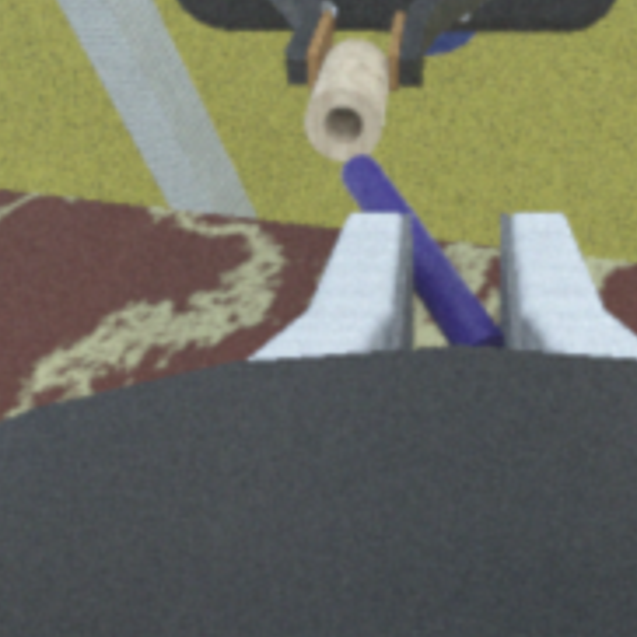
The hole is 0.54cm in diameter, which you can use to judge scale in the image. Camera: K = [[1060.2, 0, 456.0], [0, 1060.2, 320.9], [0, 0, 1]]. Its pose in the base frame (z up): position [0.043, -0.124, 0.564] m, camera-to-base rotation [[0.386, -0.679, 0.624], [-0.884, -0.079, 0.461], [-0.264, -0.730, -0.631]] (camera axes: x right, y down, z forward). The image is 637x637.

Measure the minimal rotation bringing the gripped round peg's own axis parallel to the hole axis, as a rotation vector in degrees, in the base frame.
[-6, 4, -19]
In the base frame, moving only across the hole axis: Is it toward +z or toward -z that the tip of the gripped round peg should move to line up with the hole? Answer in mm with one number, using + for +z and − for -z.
4.0
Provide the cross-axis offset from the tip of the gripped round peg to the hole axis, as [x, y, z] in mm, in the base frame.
[-0.2, 1.9, 4.0]
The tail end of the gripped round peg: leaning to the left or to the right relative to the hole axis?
right
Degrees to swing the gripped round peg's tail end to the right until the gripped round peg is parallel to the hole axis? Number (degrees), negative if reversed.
-19.5
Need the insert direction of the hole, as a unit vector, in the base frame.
[0.88, 0.44, -0.17]
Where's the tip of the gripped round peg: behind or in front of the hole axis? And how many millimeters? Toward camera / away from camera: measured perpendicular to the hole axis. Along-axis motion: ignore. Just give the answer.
behind, 2.6 mm
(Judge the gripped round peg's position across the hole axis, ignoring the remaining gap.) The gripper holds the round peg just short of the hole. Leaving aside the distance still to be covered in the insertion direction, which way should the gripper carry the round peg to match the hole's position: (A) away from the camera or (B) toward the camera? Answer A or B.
B
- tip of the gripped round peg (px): (360,172)
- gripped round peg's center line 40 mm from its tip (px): (466,325)
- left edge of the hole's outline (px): (323,120)
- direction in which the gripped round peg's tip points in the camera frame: [-0.34, -0.50, 0.80]
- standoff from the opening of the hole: 8.5 mm
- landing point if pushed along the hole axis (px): (365,148)
